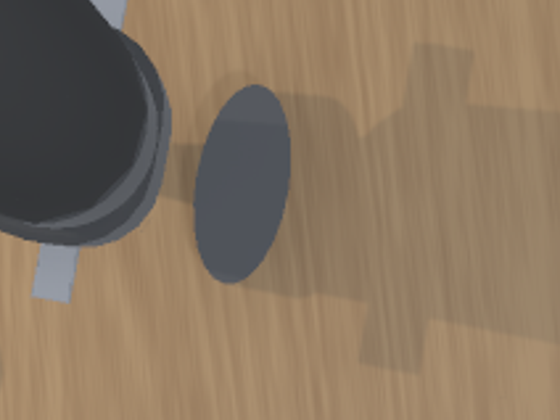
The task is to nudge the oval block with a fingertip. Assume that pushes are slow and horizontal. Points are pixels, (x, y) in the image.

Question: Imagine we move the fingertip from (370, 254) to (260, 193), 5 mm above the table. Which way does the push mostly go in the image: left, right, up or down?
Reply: left

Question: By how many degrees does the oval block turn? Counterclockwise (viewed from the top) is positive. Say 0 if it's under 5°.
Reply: 0
